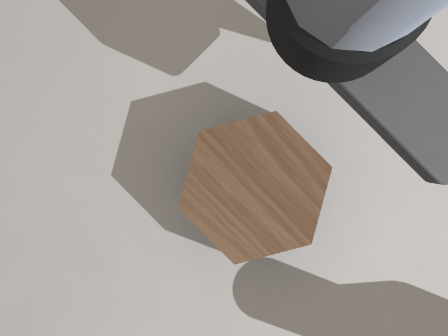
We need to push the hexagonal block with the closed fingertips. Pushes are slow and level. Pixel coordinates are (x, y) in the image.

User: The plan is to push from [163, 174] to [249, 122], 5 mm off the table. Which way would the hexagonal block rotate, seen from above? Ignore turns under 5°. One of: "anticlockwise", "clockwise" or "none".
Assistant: clockwise
